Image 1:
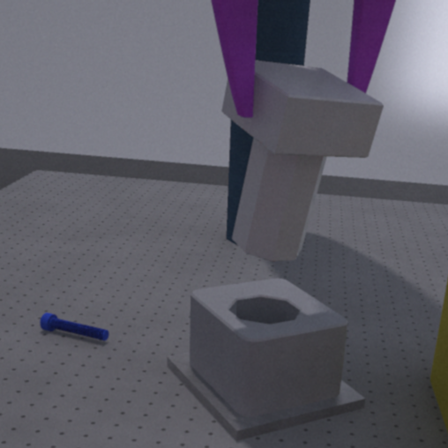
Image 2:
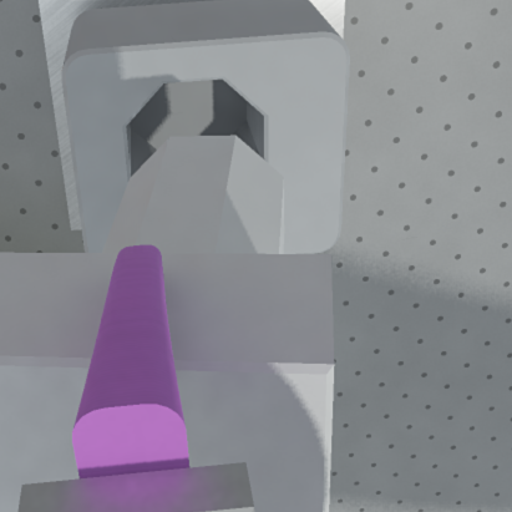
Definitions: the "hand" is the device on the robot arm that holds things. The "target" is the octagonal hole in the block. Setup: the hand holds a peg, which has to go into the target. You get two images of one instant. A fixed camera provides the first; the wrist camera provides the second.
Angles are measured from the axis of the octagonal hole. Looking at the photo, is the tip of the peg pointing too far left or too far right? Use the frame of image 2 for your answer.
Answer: It's pointing too far right.
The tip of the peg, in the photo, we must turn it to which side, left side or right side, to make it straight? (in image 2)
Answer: left
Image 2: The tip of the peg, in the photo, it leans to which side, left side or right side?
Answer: right
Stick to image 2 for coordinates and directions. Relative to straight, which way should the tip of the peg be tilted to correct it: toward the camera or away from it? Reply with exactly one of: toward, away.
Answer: away
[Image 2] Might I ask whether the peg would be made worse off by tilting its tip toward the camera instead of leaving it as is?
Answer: Yes
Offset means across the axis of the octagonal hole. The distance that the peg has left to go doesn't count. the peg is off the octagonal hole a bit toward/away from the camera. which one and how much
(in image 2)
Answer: toward, 1.3 mm
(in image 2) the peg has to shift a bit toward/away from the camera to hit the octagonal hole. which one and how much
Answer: away, 1.3 mm
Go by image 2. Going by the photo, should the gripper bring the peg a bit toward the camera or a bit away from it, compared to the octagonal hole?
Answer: A bit away from the camera, 1.3 mm.
